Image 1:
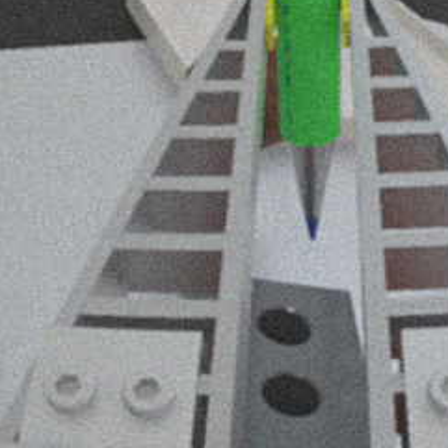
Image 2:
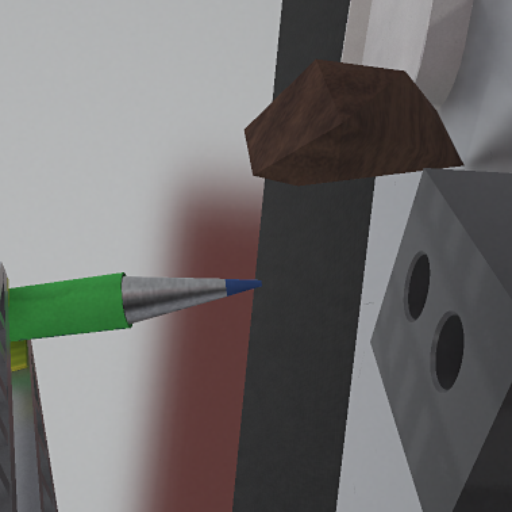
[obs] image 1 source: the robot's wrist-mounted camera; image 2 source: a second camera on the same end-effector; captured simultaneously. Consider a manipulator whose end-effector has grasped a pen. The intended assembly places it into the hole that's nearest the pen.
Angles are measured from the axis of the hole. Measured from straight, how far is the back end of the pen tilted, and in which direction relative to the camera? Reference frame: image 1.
5°, toward the camera
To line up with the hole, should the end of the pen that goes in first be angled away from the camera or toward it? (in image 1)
toward
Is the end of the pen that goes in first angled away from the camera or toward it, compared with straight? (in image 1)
away
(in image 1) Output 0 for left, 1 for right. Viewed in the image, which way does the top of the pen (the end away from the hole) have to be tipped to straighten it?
1
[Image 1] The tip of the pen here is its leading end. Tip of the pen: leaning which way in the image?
Right
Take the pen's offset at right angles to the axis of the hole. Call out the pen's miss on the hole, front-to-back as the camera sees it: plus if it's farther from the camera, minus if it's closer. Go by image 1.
-3.1 mm
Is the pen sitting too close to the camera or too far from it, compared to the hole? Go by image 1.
Too close
